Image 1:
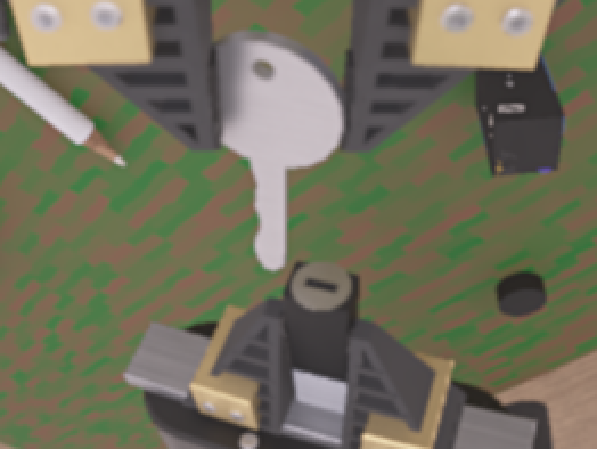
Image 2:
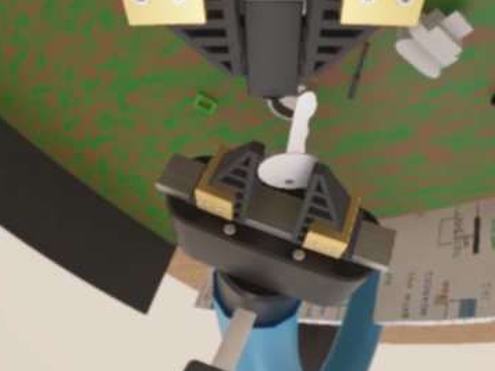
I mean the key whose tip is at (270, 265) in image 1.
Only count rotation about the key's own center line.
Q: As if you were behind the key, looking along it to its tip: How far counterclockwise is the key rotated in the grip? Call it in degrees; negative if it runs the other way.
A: -20

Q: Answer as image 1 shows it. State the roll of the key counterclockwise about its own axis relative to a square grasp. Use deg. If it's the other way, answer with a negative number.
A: -20

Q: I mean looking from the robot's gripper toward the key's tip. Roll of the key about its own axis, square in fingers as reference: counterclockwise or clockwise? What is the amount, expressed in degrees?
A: Clockwise, 20°
